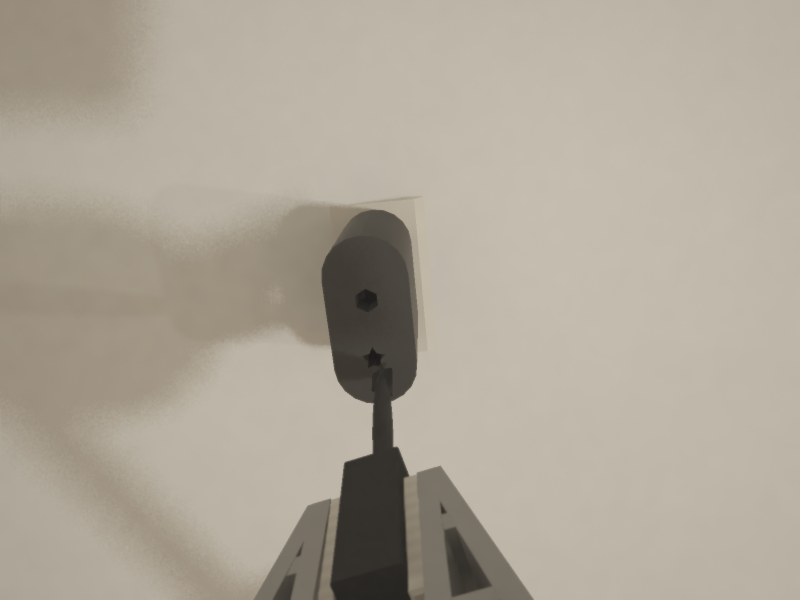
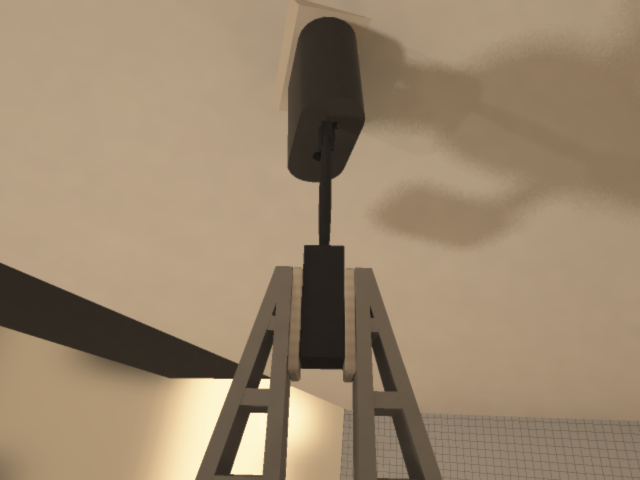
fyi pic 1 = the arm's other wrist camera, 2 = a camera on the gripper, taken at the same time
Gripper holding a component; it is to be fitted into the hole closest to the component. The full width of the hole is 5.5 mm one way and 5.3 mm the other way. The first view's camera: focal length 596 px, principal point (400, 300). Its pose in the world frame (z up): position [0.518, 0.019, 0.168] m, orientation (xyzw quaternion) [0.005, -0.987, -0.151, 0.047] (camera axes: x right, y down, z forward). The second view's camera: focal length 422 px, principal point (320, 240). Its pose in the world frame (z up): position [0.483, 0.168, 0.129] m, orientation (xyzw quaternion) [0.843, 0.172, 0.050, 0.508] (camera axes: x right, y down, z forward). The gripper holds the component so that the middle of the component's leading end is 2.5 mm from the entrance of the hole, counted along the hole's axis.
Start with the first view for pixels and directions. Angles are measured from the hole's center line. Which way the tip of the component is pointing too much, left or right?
It points too much to the left.
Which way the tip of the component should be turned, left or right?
It should be turned to the right.
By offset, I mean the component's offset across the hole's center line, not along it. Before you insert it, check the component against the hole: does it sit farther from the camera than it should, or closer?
Farther
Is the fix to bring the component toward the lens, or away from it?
Toward the lens, 2 mm.
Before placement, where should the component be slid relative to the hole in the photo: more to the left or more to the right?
It should be slid more to the left.
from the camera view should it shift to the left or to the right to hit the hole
to the left
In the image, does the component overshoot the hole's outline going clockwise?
No.
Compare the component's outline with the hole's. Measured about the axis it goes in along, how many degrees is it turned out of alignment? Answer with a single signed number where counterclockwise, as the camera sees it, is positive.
+12.8 degrees
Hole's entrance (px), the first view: (373, 359)
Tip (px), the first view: (383, 373)
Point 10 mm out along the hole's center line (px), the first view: (370, 377)
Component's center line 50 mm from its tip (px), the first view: (382, 509)
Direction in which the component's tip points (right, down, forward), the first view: [-0.02, -0.31, 0.95]
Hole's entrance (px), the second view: (331, 126)
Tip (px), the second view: (326, 125)
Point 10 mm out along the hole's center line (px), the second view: (332, 152)
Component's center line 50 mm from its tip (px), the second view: (323, 280)
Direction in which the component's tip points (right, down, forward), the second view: [0.02, -0.88, 0.47]
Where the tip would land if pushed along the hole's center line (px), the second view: (326, 119)
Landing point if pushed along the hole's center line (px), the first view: (384, 369)
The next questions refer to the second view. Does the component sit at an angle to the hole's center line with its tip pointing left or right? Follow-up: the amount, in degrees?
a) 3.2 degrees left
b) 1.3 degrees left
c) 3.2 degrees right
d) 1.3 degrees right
c
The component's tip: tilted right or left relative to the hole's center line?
Right
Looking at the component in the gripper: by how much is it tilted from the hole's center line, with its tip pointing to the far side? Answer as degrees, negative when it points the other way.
+1.3
